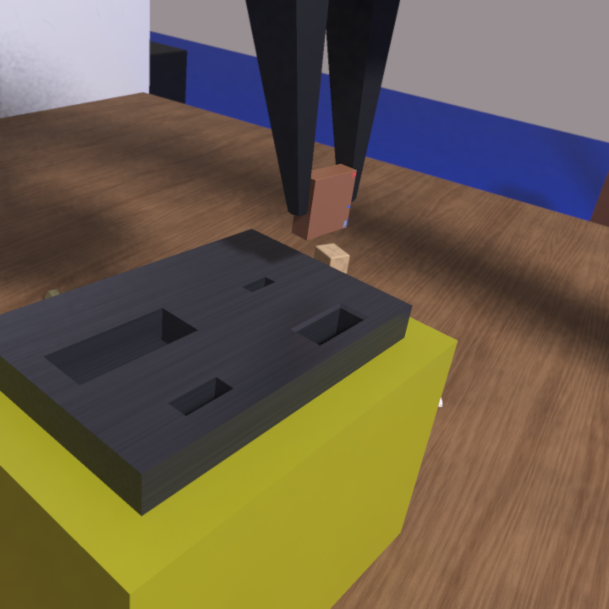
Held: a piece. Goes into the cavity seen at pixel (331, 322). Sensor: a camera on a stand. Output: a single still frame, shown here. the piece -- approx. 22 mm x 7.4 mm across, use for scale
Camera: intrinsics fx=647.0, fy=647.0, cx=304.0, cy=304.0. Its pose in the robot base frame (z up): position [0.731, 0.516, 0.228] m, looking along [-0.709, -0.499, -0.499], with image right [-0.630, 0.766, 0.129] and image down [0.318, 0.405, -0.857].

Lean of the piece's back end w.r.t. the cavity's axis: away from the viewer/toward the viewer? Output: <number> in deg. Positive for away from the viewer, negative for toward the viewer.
0
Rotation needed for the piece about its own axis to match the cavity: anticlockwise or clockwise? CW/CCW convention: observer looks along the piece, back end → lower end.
anticlockwise
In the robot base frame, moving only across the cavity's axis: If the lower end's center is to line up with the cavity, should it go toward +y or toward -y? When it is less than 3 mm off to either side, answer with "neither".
+y
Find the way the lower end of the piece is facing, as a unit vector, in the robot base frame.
[0.00, 0.00, -1.00]
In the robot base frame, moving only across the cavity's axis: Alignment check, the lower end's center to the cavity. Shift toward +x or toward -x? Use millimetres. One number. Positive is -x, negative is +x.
-23.3
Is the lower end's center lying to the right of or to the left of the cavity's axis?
left
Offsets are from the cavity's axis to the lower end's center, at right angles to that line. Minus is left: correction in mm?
9.1 mm
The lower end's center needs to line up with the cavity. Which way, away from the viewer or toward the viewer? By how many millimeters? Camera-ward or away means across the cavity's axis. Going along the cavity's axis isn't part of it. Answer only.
33.9 mm toward
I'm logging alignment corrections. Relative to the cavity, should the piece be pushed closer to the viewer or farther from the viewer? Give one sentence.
It should be pushed closer to the viewer.
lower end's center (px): (319, 230)
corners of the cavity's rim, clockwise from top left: (295, 329), (341, 304), (364, 316), (319, 342)
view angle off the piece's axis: 67°
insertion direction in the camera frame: [-0.13, 0.86, 0.50]
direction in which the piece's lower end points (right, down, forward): [-0.13, 0.86, 0.50]
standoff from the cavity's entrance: 17.4 mm
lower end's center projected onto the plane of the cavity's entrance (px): (313, 272)
